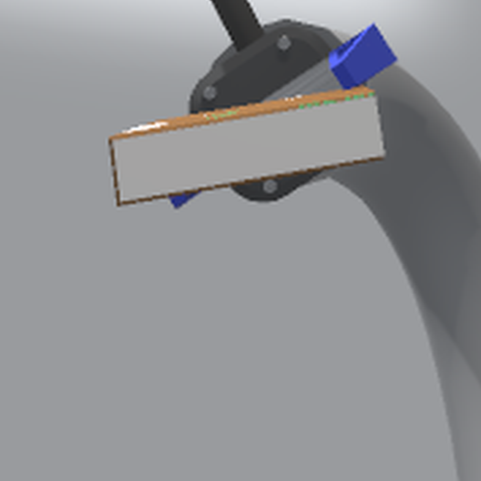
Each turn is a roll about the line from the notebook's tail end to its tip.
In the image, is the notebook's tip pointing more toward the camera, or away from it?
toward
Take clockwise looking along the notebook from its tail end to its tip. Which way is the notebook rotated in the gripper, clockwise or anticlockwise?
anticlockwise
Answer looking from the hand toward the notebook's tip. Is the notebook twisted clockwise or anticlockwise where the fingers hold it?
anticlockwise
